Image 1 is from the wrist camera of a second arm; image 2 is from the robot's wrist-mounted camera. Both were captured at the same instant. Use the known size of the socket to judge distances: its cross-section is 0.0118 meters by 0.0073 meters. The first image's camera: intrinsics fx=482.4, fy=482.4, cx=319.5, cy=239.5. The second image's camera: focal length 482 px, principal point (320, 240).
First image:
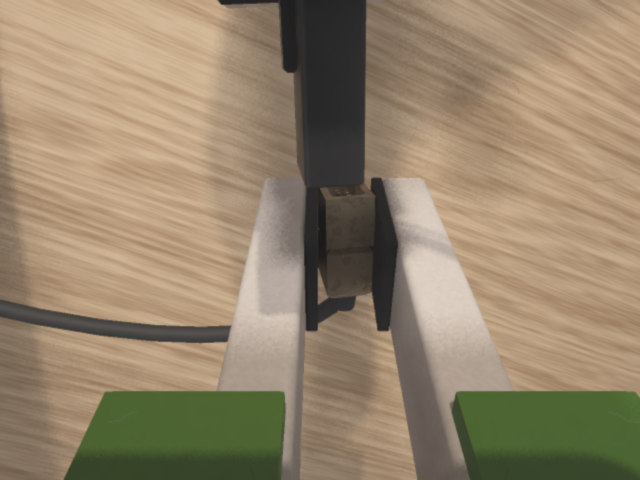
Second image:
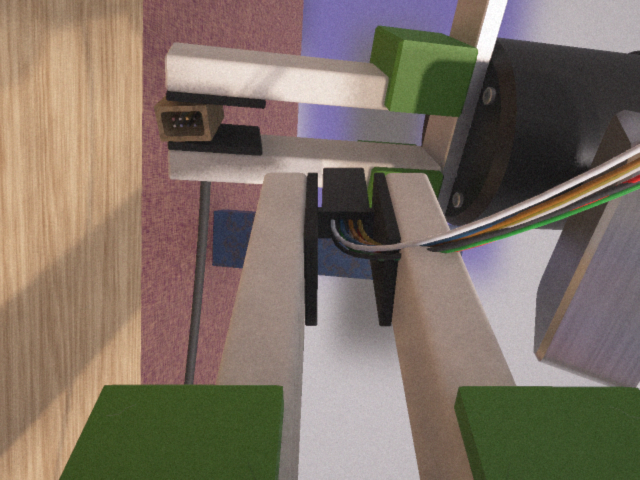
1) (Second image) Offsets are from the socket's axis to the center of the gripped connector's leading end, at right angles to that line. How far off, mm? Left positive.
-46.4 mm

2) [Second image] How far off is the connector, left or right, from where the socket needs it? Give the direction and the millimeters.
46.4 mm right
